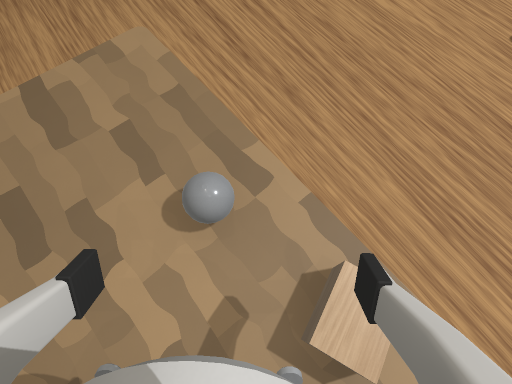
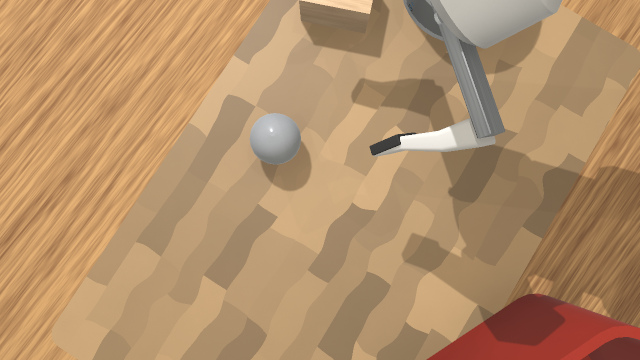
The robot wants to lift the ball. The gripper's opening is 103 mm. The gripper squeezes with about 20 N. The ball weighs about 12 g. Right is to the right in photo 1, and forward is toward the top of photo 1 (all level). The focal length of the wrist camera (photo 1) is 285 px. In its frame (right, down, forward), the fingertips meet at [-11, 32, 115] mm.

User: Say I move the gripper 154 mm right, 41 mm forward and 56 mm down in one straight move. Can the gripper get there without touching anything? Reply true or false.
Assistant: true

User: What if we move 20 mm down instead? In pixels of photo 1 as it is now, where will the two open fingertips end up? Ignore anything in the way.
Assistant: [122, 274] and [342, 278]

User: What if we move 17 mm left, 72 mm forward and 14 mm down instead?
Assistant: [111, 136] and [299, 139]

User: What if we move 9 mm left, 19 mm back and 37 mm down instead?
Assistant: [111, 319] and [319, 322]

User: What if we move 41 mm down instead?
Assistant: [139, 280] and [331, 282]

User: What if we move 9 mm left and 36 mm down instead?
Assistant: [117, 278] and [316, 281]

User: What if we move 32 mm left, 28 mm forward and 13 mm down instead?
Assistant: [61, 213] and [273, 217]

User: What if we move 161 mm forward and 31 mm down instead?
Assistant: [170, 48] and [311, 51]
